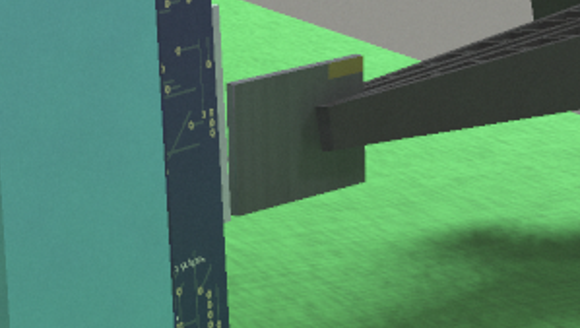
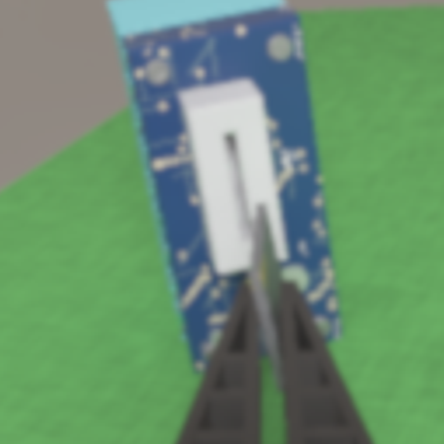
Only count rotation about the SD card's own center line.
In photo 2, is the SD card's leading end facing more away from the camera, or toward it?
Away

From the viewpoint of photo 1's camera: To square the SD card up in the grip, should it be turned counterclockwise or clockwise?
Counterclockwise

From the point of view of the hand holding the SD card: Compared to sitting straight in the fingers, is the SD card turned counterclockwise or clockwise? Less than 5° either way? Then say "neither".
Counterclockwise

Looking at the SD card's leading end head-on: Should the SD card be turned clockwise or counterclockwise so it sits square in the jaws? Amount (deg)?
11° counterclockwise
